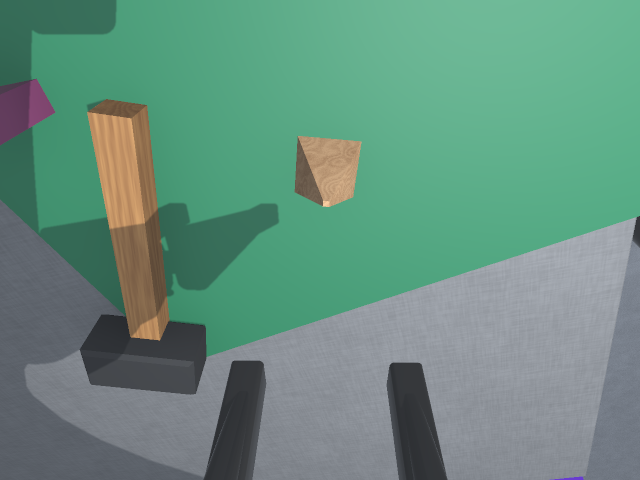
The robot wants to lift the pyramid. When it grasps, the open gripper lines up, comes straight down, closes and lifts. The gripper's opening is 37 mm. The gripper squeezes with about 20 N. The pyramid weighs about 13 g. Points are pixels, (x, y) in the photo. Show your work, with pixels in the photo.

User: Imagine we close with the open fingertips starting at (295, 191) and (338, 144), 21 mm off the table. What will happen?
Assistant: Way in: clear.
The fingers overlap it by 15 mm from their tips.
They meet a corner or a slope.
That's too steep for friction to hold.
Answer: It slips out as the fingers close.
